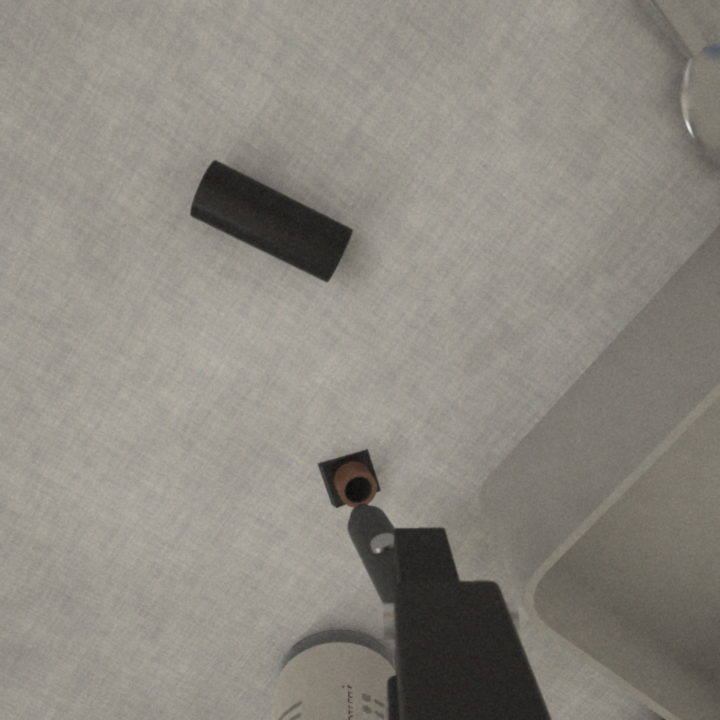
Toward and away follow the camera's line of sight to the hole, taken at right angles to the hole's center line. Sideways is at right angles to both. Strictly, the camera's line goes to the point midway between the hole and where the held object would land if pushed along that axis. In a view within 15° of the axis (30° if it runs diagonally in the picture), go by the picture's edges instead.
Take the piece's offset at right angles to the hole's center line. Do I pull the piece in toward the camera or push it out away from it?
Push it out away from the camera, 1.6 mm.
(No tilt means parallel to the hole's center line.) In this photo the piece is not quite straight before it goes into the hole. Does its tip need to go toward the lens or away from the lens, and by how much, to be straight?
Toward the lens, 3°
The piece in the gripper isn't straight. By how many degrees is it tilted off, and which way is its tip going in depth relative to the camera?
3°, tip away from the camera
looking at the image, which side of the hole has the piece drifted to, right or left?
left
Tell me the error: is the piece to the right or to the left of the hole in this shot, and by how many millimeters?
To the left, 2.7 millimeters
